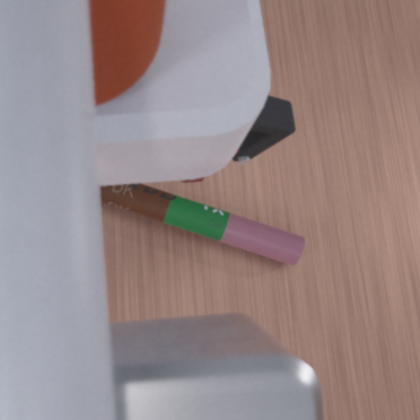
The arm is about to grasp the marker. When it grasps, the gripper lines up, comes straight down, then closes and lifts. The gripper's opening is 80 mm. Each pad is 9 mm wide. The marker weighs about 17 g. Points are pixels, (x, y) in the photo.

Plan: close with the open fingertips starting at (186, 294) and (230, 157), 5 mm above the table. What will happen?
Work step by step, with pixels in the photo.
Way in: clear.
The fingers overlap it by 11 mm from their tips.
Width at the pads: 15 mm
Once gripped, the pads press on it head-on.
Weight: about 17 g
Center of mass: (170, 209), 22 mm horizontally from the middle of where it's gripped
The pads can hold that.
Answer: It's held firmly, and lifts cleanly.
